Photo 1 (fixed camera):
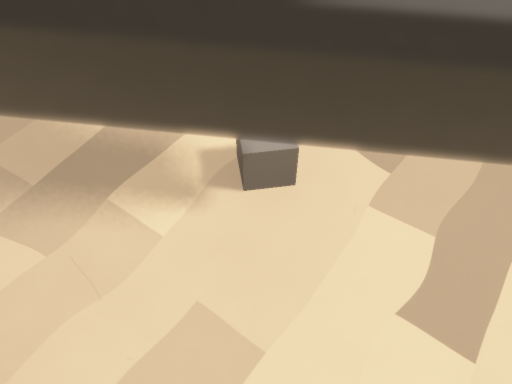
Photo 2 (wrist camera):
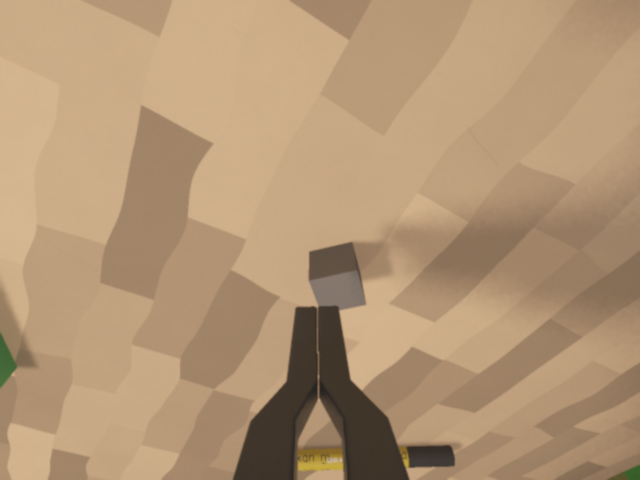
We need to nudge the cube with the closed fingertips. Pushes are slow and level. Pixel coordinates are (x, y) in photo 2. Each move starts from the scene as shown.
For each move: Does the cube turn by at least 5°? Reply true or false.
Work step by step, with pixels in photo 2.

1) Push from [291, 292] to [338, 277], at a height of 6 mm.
Center of mass: [336, 277]
Looking along the push, its line passes 6 mm right of the center of mass.
Pushing on the right turns it counterclockwise.
Answer: true

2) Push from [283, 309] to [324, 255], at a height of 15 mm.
Center of mass: [336, 277]
Looking along the push, its line passes 15 mm left of the center of mass.
Pushing on the left turns it clockwise.
Answer: true
